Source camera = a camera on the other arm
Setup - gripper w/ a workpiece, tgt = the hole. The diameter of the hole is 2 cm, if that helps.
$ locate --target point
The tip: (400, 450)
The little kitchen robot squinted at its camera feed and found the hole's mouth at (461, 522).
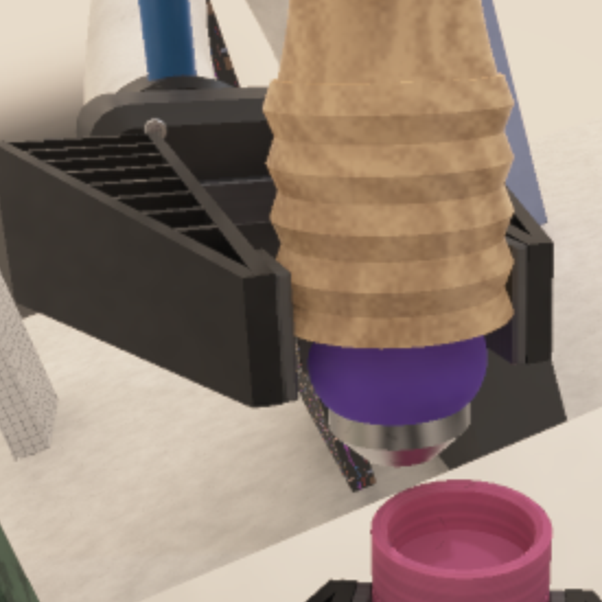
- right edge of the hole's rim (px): (535, 522)
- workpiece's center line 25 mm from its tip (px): (394, 277)
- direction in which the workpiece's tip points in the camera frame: [0.02, 0.96, 0.29]
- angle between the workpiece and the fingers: 90°
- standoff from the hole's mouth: 6.2 mm
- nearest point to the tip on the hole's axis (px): (461, 481)
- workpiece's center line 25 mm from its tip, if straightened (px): (398, 280)
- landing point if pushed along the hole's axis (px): (401, 489)
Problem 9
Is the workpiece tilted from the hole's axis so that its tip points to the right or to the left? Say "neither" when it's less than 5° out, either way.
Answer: neither
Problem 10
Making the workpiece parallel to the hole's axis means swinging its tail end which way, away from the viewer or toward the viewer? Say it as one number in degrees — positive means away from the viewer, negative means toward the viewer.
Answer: -3
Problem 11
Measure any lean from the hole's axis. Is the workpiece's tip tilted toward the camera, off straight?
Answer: Yes.
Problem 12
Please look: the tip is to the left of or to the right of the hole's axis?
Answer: left
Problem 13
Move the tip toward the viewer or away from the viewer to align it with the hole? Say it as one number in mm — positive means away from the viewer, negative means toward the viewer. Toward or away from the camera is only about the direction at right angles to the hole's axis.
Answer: -9.0
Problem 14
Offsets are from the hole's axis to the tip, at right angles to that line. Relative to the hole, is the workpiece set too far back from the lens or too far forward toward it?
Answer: Too far back from the lens, 9.0 mm.
